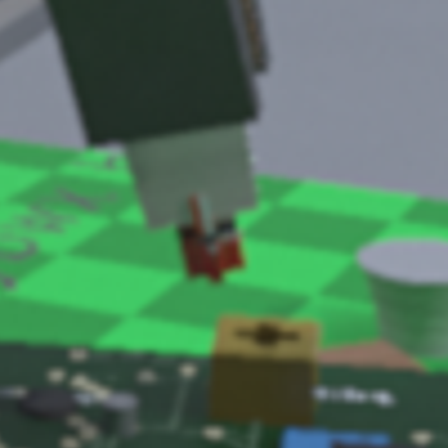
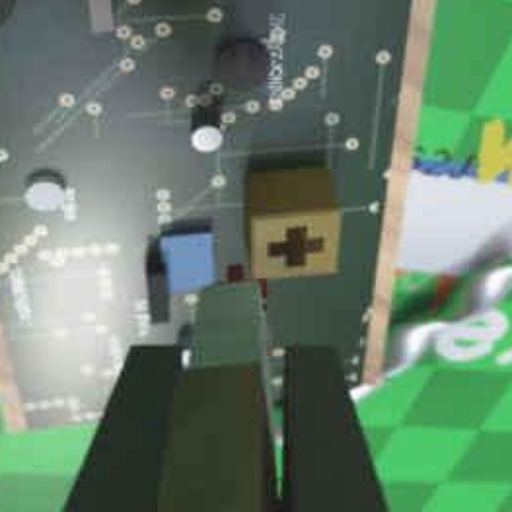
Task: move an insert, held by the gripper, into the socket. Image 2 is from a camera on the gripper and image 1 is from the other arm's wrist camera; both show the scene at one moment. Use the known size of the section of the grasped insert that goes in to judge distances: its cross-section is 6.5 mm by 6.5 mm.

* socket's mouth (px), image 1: (266, 334)
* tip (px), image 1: (216, 271)
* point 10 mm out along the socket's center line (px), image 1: (271, 249)
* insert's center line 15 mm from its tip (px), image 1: (187, 143)
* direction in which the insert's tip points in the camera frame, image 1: [0.24, 0.87, 0.42]
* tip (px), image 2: (239, 287)
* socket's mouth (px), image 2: (295, 247)
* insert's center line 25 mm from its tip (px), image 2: (231, 475)
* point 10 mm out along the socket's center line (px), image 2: (311, 310)
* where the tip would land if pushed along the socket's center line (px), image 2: (229, 223)
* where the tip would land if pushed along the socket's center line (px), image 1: (212, 358)

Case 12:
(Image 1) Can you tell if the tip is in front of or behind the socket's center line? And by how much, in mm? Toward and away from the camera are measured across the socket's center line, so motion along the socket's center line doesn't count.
in front, 8.2 mm

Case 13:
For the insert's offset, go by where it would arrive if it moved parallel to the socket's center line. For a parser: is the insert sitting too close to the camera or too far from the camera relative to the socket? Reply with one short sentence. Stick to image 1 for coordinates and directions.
It is too close to the camera.

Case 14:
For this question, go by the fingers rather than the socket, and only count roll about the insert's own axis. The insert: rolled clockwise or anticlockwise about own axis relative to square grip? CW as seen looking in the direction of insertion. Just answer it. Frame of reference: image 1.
anticlockwise

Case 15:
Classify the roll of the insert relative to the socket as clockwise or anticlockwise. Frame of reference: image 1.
anticlockwise

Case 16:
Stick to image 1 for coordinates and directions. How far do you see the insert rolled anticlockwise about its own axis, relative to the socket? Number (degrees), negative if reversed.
6

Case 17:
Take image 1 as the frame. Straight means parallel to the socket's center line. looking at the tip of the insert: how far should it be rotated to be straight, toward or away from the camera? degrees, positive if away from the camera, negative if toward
-7°

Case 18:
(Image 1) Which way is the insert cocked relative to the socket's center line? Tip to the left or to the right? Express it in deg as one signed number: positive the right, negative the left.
14

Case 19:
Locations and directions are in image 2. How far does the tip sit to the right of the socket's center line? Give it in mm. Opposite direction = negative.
-7.7
